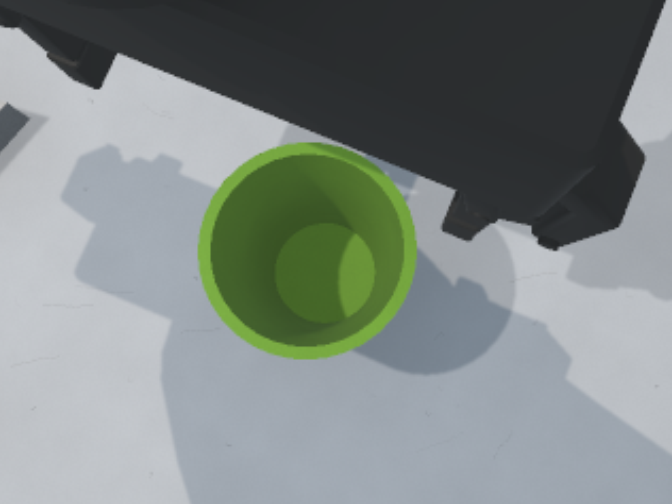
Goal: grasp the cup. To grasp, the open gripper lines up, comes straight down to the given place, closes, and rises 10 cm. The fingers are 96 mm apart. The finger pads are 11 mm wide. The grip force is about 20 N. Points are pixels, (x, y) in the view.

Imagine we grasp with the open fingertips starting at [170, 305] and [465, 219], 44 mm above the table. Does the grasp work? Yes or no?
Yes
